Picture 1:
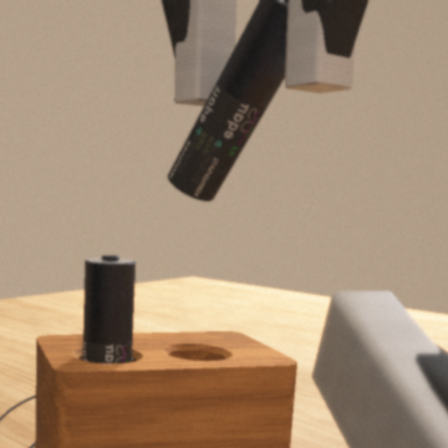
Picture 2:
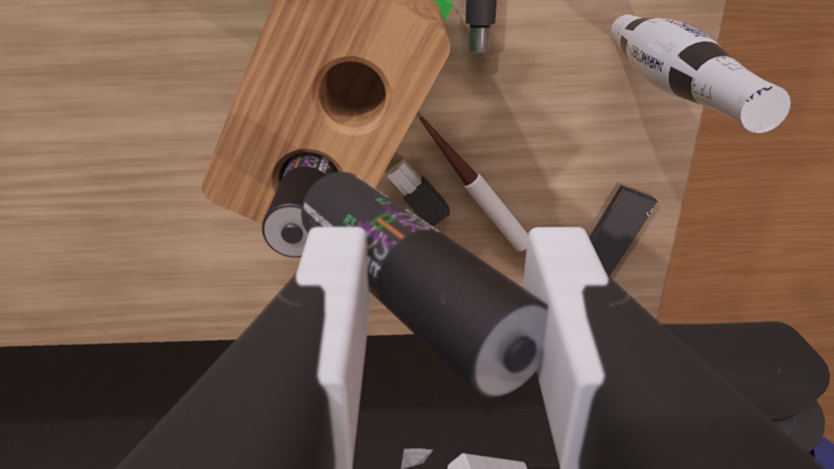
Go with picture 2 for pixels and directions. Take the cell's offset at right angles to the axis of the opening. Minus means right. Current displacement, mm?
-2.3 mm
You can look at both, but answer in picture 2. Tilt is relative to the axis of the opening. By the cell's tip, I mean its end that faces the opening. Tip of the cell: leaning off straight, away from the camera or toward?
Away
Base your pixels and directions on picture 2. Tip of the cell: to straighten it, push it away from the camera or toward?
Toward
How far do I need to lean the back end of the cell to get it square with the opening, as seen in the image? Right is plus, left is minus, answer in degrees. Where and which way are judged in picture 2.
-31°
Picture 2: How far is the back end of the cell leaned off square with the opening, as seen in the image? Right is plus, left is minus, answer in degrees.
31°
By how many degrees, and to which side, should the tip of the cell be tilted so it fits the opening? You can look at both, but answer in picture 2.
31° to the right
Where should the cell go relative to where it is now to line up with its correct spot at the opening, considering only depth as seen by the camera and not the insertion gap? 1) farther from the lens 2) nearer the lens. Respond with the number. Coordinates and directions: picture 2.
2
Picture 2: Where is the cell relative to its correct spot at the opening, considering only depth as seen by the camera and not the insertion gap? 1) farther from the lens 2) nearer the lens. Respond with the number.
1
